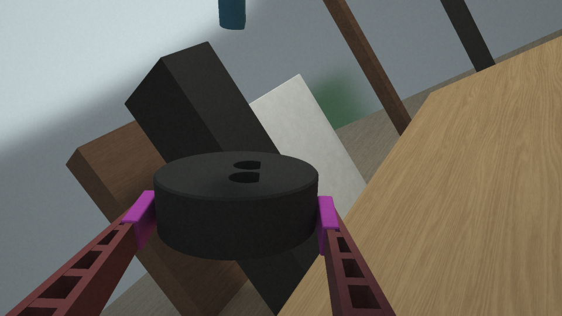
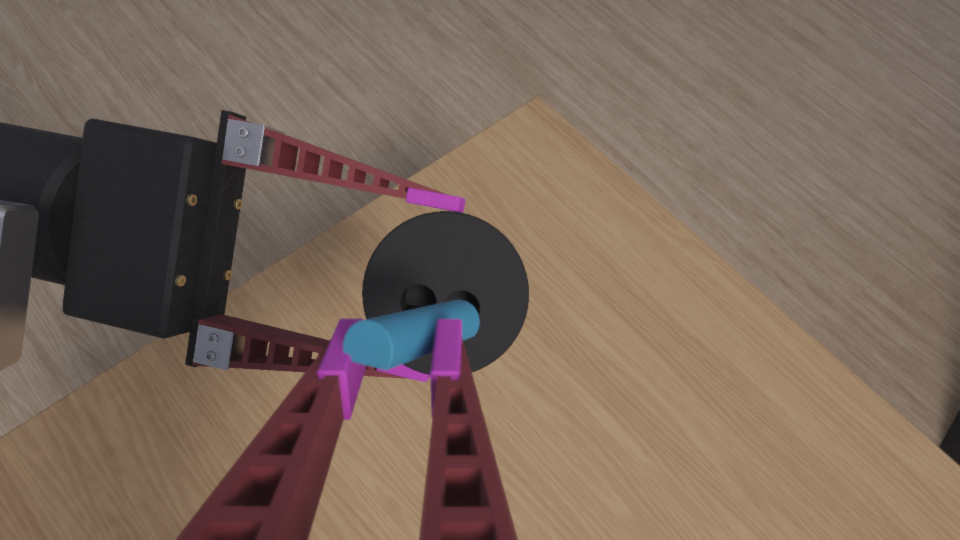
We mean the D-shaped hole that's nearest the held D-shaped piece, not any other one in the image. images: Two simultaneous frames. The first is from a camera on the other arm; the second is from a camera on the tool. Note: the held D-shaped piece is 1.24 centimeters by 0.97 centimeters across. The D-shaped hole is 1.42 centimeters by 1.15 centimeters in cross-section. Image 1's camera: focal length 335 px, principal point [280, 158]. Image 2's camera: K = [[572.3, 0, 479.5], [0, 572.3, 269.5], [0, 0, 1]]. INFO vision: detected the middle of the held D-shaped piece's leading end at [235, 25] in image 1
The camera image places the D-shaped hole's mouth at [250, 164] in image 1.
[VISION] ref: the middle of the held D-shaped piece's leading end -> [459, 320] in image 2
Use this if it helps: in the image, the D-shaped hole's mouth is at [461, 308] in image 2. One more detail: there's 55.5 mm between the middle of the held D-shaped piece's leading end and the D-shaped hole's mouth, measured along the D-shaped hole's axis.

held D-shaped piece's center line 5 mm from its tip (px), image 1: [235, 11]
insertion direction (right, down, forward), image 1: [-0.02, 0.97, 0.25]
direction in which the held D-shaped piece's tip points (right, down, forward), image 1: [-0.04, 0.80, 0.60]
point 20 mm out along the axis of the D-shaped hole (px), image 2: [460, 317]
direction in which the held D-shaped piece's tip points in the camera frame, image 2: [0.37, -0.04, 0.93]
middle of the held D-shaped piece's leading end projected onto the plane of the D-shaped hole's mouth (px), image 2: [463, 295]
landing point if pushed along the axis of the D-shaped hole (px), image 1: [237, 164]
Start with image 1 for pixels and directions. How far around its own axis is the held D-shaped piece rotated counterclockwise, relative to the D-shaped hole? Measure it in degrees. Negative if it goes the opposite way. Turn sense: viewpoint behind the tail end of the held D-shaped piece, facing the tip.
1
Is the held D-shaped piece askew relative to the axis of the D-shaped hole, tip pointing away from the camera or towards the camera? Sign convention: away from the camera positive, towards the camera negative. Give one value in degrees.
22
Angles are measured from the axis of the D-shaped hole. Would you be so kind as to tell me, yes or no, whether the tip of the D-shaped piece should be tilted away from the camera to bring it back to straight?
No
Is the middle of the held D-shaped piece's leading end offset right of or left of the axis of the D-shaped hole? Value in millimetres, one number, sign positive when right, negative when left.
-5.3
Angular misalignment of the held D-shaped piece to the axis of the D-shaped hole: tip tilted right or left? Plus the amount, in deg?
1° right
